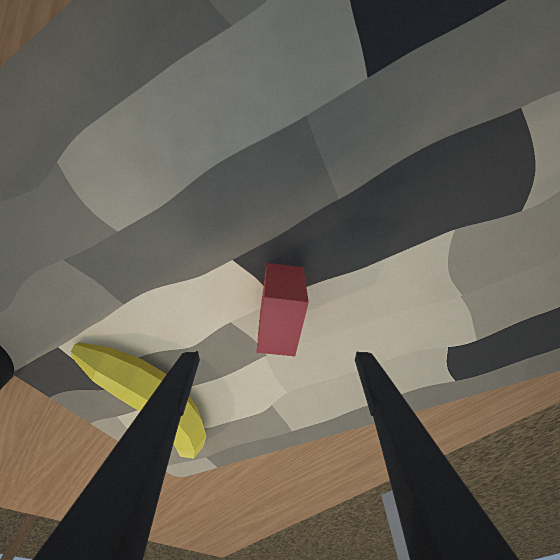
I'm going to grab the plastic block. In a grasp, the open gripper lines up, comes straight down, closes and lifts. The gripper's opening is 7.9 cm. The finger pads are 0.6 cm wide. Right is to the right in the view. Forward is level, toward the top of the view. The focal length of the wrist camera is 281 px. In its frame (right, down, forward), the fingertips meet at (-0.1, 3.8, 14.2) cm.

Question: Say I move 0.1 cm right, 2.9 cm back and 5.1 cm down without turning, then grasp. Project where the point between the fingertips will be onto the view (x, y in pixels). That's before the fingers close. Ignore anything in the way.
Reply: (279, 329)

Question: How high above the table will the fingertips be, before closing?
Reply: 2.2 cm

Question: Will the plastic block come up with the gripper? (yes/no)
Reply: yes
